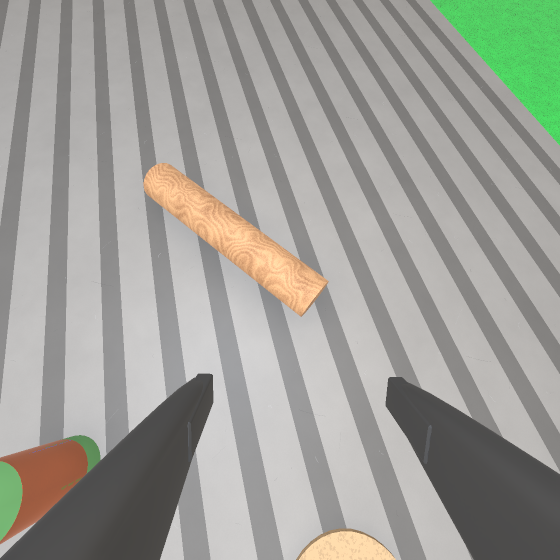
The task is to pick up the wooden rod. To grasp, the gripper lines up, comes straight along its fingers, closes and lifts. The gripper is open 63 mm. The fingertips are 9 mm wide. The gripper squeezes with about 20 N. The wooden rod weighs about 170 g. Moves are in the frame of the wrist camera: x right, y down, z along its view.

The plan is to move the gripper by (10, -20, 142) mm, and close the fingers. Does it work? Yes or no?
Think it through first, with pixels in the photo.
Open fingertips: (265, 301) and (333, 302)
Their height above the table: 19 mm
Way in: clear.
The fingers overlap it by 20 mm from their tips.
They only catch its edge, so the first finger pushes it aside.
Answer: No
